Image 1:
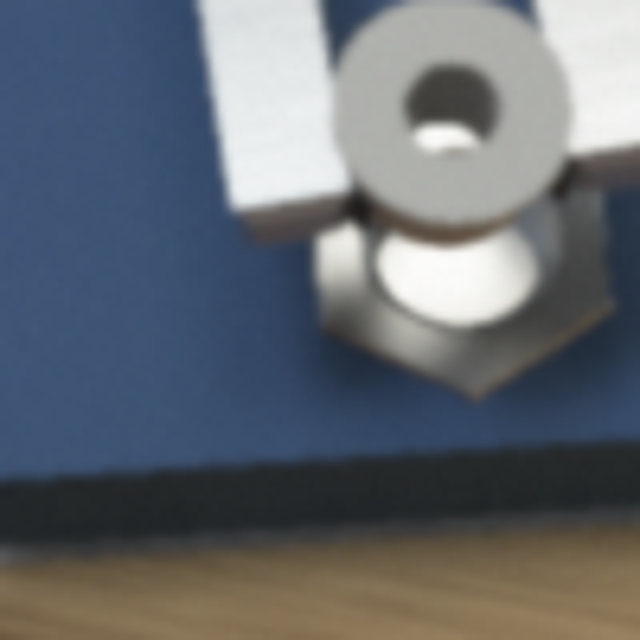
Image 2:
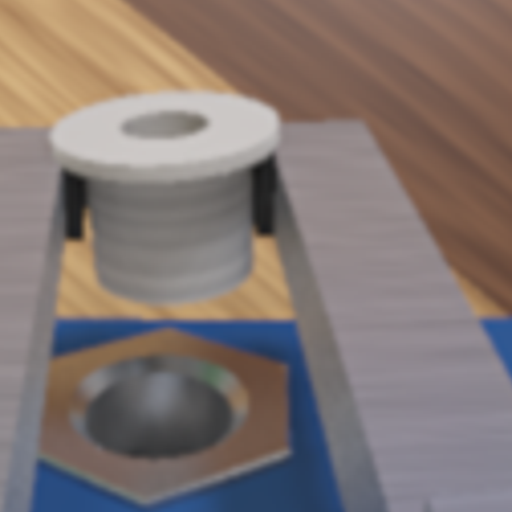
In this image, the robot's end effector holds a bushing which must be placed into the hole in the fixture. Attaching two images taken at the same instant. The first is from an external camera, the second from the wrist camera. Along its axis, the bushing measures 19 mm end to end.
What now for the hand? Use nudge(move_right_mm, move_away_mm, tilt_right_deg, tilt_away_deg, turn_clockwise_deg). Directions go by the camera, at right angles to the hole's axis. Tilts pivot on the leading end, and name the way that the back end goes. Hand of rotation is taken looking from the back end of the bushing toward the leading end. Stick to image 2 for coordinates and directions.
nudge(-2.7, 0.4, 2, -1, 0)

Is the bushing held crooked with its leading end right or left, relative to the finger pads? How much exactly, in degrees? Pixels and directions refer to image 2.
right, 3°

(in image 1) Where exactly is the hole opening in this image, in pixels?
(460, 236)

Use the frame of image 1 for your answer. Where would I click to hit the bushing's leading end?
(442, 170)

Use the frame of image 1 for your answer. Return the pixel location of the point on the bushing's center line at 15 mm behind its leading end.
(450, 120)

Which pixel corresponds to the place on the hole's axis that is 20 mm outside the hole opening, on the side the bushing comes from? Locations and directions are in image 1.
(465, 174)

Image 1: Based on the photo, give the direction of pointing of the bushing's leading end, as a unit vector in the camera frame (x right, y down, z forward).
[-0.02, 0.46, 0.89]

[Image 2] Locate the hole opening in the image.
(158, 403)

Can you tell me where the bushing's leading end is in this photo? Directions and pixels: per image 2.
(174, 266)

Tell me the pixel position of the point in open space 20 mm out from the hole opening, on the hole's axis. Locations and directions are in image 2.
(153, 275)

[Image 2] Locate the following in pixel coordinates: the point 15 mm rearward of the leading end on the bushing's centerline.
(166, 155)

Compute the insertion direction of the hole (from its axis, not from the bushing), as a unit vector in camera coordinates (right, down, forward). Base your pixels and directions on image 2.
[0.04, 0.92, 0.39]

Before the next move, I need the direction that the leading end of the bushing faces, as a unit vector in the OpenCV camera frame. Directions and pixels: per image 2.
[0.07, 0.93, 0.37]

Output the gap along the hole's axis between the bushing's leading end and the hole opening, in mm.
21.4 mm

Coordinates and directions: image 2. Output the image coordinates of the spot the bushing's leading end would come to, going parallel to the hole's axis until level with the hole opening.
(178, 404)

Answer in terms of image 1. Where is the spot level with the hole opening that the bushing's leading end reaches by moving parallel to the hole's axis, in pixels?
(438, 237)
